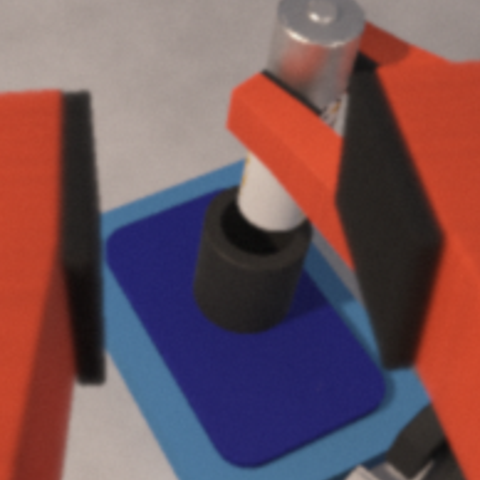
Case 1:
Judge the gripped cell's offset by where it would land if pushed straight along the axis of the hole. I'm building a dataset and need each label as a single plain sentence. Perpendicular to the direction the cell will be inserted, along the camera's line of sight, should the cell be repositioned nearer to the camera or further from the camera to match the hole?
It should be repositioned further from the camera.

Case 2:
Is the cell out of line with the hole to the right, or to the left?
right

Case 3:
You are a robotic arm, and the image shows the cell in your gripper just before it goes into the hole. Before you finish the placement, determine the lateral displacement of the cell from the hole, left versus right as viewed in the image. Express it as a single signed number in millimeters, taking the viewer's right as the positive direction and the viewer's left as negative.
+2.5 mm
